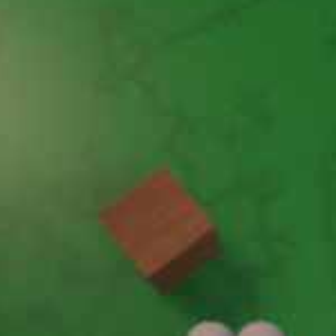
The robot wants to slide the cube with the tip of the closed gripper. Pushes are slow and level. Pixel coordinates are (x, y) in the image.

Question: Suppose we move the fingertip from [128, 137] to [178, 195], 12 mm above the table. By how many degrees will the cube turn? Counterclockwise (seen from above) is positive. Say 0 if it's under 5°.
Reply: -42
